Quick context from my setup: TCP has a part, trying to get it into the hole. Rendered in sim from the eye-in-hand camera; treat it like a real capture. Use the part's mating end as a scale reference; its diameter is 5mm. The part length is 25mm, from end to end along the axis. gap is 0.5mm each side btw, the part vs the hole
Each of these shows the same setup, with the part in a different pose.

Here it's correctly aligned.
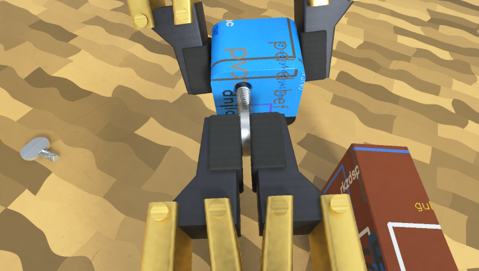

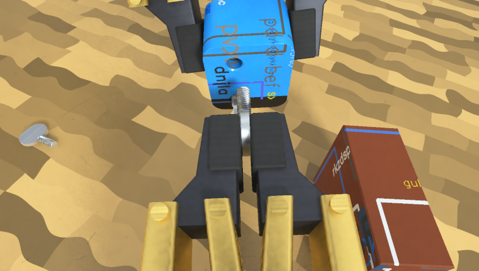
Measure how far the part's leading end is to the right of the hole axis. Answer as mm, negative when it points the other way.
2.9
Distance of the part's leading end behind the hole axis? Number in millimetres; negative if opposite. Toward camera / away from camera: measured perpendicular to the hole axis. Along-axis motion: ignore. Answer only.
2.0
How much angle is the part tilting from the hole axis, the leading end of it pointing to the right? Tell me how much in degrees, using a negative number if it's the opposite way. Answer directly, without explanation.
0
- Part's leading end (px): (243, 90)
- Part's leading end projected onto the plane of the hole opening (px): (242, 67)

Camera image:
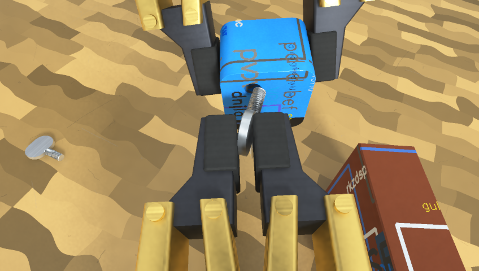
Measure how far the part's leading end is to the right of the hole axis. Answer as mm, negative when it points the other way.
2.6
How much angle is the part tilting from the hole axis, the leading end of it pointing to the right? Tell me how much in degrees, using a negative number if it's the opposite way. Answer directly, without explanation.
18
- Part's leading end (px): (259, 91)
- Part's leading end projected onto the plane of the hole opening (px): (259, 89)

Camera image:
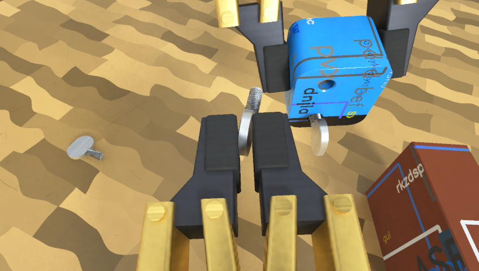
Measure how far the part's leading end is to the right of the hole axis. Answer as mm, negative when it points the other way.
-25.3
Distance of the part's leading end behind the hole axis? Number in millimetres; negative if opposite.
-6.5
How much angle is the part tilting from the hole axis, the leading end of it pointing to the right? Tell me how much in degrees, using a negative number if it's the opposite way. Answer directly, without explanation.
14
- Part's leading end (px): (256, 90)
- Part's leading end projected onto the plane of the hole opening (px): (256, 87)

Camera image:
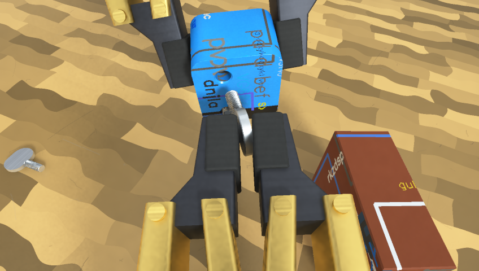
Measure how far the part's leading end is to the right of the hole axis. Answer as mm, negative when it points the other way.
2.3
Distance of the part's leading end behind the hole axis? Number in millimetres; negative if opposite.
2.4
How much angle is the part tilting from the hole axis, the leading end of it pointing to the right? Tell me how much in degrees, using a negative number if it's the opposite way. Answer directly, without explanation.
-9
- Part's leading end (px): (231, 94)
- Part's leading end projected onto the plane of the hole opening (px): (229, 80)

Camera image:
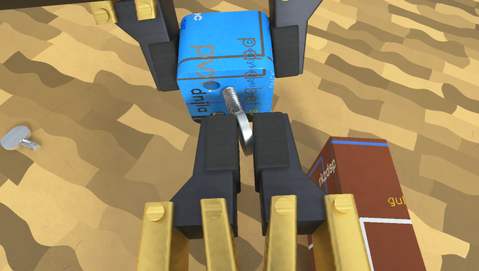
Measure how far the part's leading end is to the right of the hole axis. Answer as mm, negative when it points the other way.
6.1
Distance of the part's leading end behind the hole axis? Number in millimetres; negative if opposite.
1.4
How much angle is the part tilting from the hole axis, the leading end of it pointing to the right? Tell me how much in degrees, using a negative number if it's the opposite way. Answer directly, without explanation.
-16
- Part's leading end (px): (228, 90)
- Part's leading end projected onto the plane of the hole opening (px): (228, 88)

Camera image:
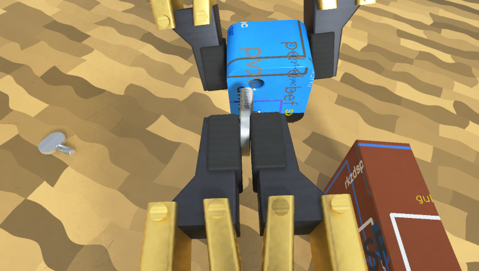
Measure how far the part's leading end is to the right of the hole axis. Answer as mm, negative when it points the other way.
-3.8
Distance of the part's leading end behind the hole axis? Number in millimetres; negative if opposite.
-5.5
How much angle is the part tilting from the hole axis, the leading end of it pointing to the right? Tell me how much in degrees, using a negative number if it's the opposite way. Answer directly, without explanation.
3
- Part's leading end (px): (247, 91)
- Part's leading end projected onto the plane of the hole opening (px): (246, 76)
